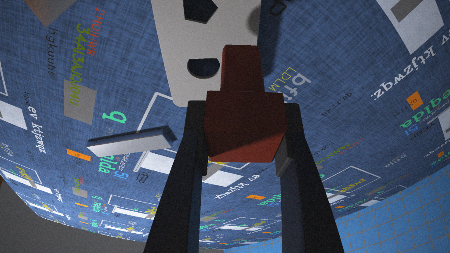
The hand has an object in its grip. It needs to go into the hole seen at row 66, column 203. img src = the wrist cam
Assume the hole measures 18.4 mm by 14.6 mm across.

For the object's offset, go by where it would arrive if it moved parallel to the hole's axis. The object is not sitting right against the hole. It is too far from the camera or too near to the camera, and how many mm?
Too near to the camera, by 16.7 mm.
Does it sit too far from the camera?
No.
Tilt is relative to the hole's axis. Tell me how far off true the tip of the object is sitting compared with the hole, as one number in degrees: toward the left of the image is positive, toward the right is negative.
-3.7°
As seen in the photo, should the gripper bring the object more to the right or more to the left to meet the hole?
It should bring it more to the left.
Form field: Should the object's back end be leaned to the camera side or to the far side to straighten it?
The back end should be leaned 5.1° to the camera side.
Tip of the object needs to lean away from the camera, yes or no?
Yes
